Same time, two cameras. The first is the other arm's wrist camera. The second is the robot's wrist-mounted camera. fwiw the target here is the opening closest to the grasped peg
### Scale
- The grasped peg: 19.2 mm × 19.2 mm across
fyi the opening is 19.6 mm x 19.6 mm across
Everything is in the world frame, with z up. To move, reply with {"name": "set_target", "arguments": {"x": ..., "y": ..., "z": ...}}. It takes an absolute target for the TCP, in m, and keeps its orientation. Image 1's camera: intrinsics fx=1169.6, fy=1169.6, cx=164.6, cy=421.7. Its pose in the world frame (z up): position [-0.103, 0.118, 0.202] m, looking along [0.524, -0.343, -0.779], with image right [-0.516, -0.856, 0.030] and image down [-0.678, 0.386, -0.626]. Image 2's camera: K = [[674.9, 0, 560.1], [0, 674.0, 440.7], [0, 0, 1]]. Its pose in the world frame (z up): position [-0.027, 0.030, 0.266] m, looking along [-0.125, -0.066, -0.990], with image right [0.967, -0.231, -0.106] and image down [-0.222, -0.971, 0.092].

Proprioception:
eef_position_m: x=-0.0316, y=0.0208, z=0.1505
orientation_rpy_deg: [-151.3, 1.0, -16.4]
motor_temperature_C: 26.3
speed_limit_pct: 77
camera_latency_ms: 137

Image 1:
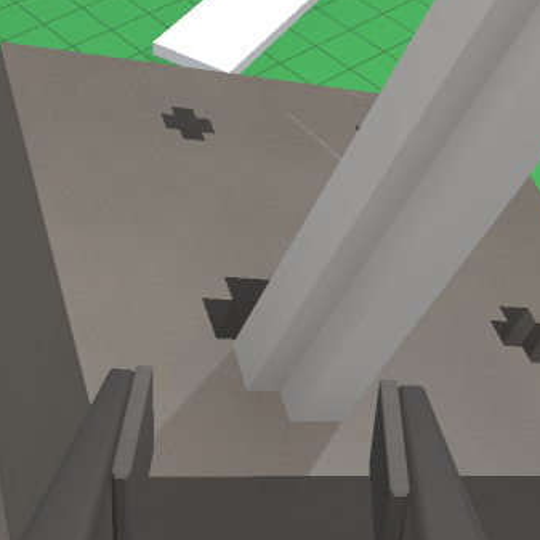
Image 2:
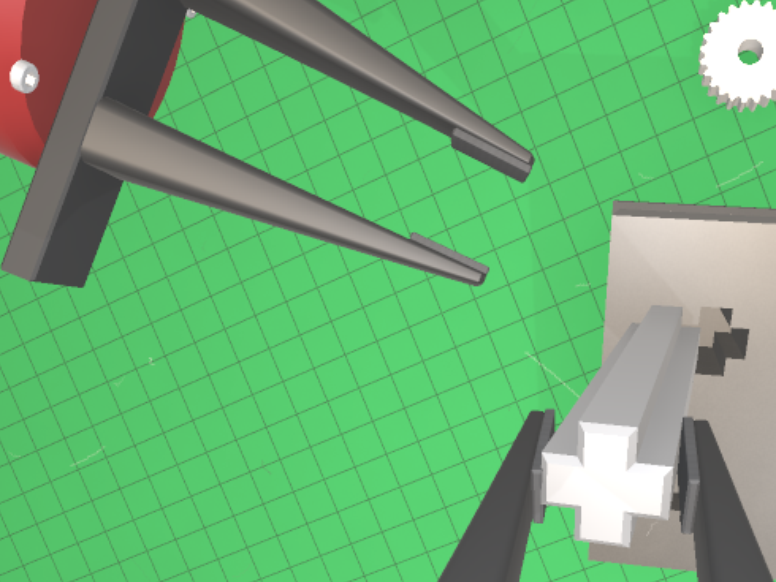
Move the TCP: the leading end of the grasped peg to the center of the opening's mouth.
{"name": "set_target", "arguments": {"x": -0.0186, "y": 0.0170, "z": 0.1480}}
